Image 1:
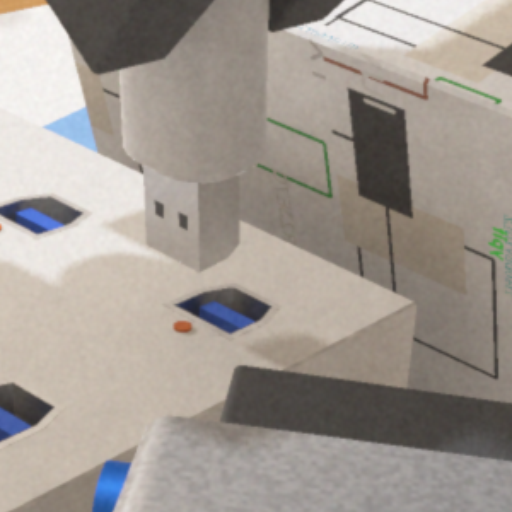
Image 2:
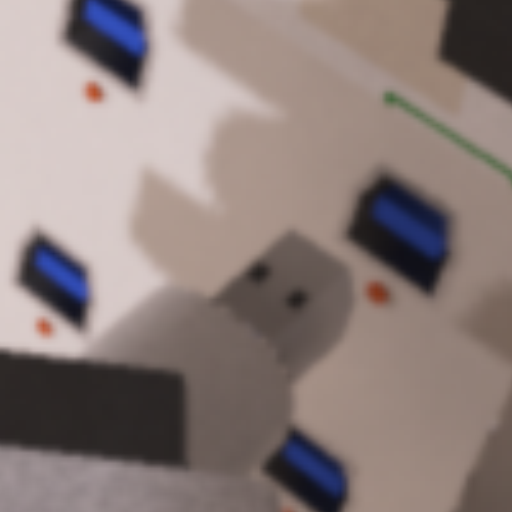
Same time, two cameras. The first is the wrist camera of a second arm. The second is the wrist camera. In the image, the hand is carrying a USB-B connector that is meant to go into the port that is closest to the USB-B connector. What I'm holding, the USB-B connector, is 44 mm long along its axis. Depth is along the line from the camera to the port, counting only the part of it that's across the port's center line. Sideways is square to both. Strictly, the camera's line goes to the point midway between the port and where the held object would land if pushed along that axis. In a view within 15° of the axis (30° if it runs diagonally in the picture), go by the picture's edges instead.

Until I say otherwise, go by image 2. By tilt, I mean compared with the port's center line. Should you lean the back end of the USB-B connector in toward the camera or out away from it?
toward

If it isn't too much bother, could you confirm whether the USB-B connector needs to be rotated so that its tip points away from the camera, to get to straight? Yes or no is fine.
Yes

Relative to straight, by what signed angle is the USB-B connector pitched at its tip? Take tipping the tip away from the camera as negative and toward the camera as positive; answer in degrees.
+4.2°

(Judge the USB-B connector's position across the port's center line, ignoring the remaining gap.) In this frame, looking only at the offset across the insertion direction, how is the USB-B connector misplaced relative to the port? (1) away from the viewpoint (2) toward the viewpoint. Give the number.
1

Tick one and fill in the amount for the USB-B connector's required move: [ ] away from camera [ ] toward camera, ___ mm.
Toward camera, 3.2 mm

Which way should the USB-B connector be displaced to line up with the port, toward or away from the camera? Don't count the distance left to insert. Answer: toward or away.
toward

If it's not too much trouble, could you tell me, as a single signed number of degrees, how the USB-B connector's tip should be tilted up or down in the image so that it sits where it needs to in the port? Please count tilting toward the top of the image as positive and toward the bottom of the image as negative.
-3.4°

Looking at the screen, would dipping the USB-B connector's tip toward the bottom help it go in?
Yes
